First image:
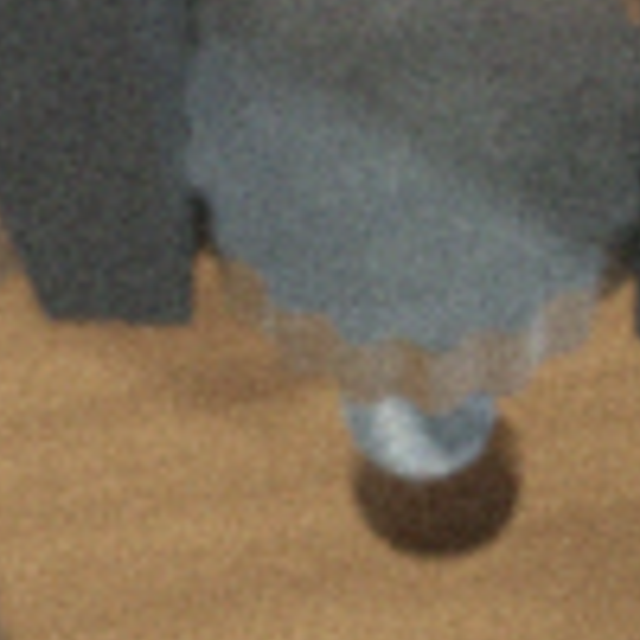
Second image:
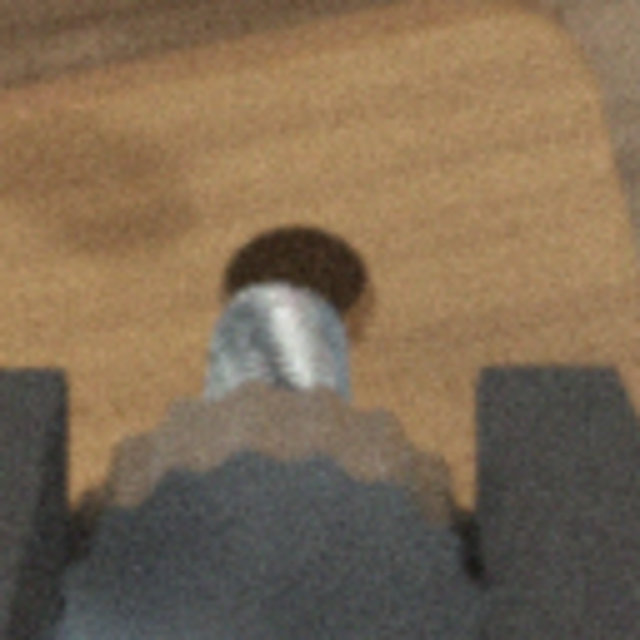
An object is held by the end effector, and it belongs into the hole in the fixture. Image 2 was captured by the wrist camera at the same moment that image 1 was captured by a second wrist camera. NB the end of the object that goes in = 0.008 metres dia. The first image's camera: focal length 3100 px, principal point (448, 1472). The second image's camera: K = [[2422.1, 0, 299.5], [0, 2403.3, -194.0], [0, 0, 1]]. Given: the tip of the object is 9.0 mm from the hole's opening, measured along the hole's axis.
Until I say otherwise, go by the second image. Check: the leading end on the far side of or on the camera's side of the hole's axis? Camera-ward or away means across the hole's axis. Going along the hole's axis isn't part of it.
camera's side
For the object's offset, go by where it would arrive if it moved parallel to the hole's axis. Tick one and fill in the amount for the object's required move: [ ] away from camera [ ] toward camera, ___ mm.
Away from camera, 0.7 mm
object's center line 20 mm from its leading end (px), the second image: (274, 511)
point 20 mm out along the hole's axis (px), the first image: (444, 337)
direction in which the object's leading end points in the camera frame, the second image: [0.00, -0.17, 0.98]
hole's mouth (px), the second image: (296, 298)
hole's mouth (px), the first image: (436, 472)
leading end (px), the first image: (418, 401)
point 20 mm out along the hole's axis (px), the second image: (299, 443)
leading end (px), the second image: (278, 347)
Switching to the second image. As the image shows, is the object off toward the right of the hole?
No
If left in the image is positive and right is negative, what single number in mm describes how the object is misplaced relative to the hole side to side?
+1.1 mm
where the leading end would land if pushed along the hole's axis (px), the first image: (416, 458)
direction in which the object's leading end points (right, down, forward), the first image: [-0.01, 0.00, 1.00]
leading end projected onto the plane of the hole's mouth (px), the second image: (278, 287)
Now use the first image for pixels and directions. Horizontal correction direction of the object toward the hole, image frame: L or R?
R
